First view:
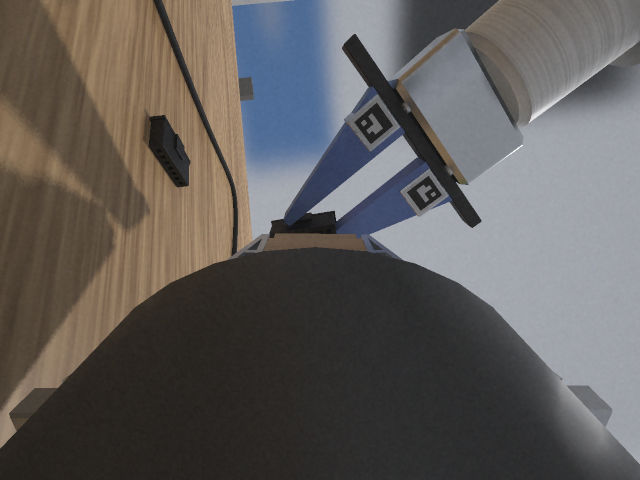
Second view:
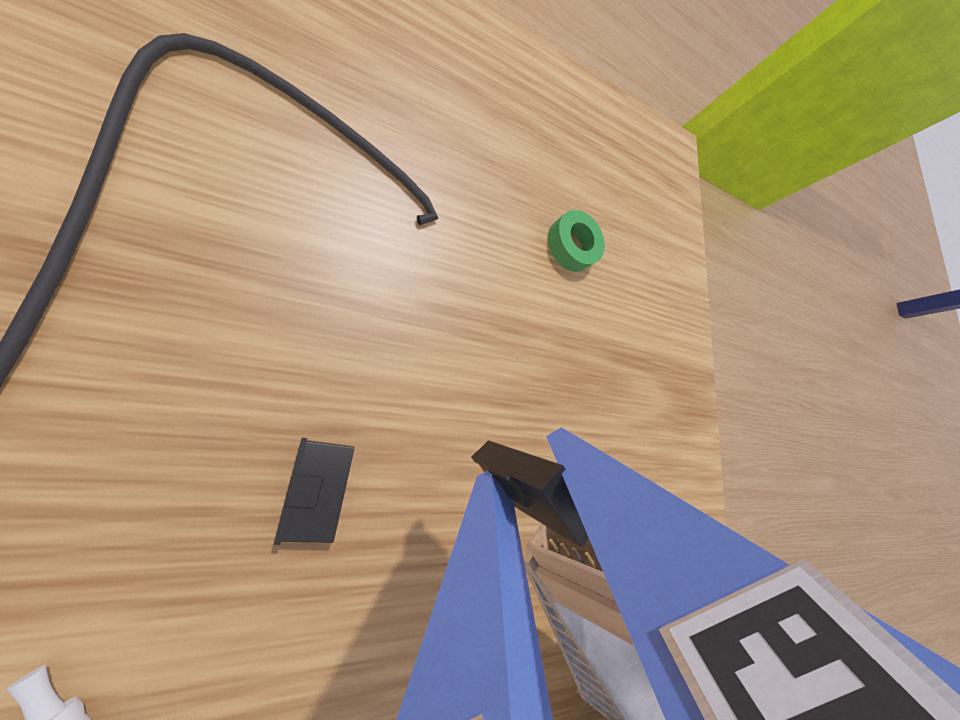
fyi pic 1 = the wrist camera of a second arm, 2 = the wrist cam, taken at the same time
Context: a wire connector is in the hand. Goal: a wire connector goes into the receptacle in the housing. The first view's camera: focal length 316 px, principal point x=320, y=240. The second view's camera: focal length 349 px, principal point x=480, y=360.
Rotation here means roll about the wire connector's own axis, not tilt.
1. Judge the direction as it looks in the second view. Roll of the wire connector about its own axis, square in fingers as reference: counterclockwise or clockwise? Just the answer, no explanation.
Counterclockwise

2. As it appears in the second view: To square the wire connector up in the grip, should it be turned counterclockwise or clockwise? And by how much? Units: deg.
Clockwise, 31°

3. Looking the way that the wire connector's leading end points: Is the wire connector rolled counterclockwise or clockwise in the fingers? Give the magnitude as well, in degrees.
Counterclockwise, 31°

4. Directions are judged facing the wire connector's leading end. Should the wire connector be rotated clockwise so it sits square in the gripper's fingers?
No
